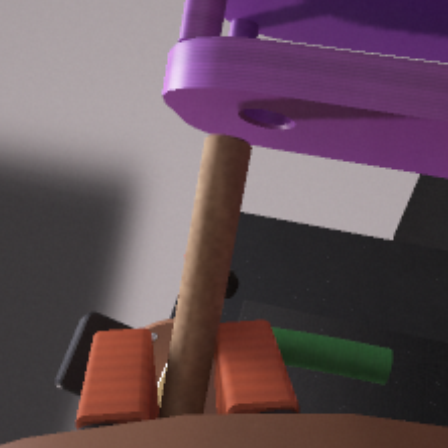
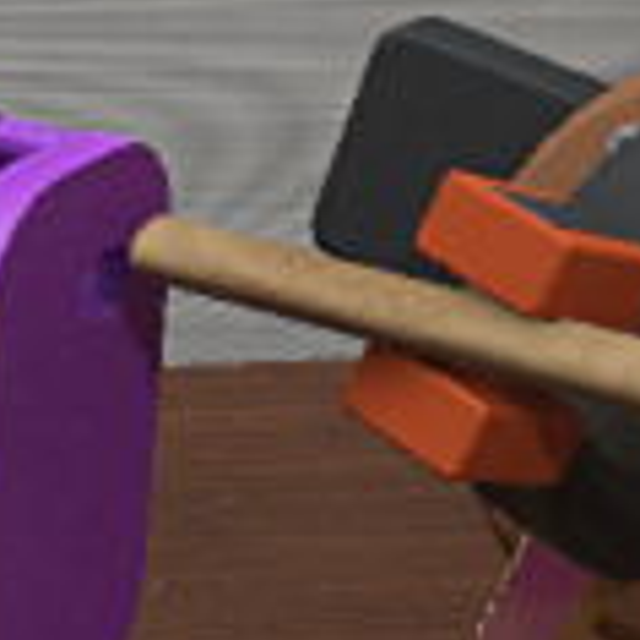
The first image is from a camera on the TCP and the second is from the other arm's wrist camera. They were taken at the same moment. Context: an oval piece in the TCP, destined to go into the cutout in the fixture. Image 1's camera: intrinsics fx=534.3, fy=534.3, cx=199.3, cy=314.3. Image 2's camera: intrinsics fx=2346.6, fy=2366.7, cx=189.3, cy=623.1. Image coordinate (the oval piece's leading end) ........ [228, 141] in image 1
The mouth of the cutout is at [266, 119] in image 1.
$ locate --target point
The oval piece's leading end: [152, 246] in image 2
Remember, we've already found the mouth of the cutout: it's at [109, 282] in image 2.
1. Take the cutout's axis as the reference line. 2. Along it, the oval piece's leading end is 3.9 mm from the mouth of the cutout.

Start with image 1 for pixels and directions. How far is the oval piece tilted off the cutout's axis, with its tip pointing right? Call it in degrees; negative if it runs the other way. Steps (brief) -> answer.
Tip at [228, 141]
30 mm back along its center line: [192, 348]
If it were straight, that would be at [189, 347]
The difference has a component of 3.0 px right
At about 6.73 px/mm, that's 3.0 / 6.73 = 0.4 mm
Its back end leans asin(0.4 / 30) = 1° that way, so its tip points left
=> -1

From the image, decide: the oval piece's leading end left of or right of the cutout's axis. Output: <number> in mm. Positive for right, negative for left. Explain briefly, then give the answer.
Tip at [228, 141], cutout at [266, 119]
Gap along the axis ≈ 3.9 mm
Pushed straight in, it lands at [234, 112]
Its miss has a component of 33.2 px left
Scale that way ≈ 7.24 px/mm
Offset = 33.2 / 7.24 = 4.6 mm
=> -4.6

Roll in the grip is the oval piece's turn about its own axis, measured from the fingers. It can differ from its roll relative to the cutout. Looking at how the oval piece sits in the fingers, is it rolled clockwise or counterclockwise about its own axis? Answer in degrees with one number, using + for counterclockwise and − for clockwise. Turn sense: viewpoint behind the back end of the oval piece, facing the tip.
8

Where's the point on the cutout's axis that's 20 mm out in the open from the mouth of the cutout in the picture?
[238, 261]

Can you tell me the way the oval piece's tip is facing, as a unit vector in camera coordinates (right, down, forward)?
[0.17, -0.97, -0.17]

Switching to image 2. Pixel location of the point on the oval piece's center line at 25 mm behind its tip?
[372, 305]

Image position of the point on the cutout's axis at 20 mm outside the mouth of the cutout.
[281, 327]

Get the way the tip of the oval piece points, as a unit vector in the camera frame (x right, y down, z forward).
[-0.89, -0.29, 0.34]

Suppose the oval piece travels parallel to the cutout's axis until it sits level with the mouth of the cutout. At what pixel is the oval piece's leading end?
[119, 238]

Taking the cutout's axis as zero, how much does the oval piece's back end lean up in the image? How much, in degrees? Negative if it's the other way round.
-1

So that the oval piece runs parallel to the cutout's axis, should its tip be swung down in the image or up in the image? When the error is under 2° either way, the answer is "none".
none
